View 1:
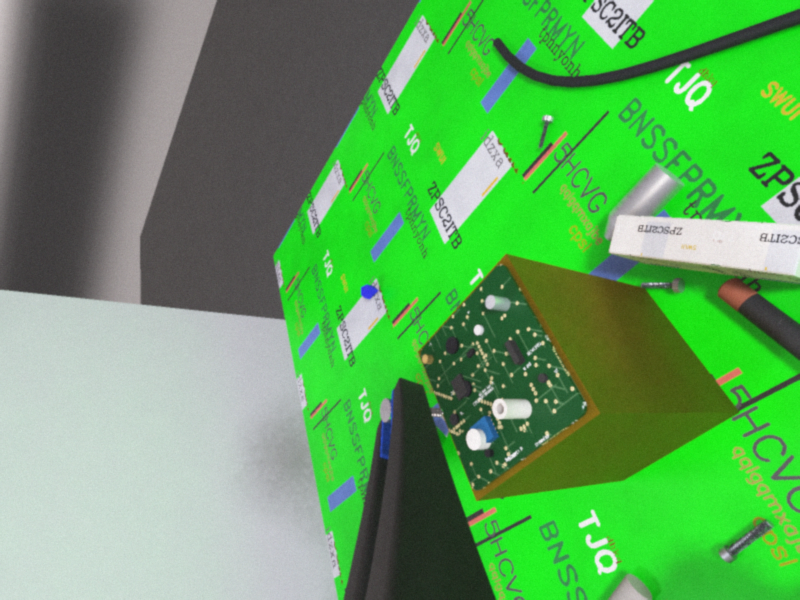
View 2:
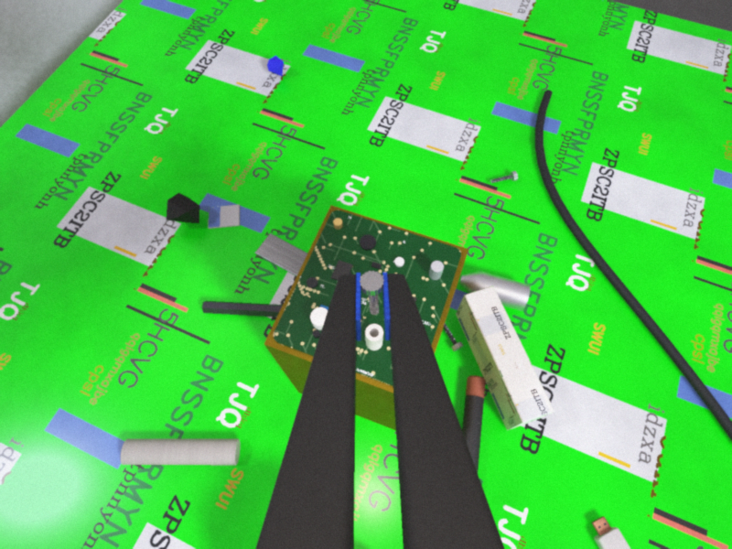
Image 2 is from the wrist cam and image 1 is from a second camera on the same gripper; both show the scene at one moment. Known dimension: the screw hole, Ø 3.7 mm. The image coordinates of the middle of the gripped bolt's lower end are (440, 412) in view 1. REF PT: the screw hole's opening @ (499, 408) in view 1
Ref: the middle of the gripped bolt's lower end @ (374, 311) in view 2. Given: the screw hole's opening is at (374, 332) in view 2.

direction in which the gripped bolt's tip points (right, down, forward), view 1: [0.87, 0.14, 0.47]
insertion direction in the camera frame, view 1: [0.81, 0.12, 0.58]
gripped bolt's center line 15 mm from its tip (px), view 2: (372, 288)
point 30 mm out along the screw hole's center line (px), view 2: (374, 304)
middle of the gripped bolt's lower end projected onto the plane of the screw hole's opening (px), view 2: (374, 337)
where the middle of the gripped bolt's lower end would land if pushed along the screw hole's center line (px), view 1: (502, 412)
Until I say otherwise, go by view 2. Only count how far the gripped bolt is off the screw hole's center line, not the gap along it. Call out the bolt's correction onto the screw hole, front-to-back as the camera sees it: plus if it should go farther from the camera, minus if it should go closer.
+1.9 mm
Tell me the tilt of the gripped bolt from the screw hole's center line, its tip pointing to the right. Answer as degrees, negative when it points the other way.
2.7
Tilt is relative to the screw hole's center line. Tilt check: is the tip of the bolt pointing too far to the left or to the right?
right
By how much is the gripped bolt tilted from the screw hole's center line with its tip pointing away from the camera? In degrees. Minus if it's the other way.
-6.8
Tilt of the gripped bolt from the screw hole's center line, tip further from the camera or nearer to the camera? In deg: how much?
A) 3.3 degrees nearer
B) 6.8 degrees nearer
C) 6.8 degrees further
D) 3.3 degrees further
B
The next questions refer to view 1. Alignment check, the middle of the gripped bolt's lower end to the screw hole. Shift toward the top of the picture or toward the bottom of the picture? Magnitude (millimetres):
up, 1.2 mm
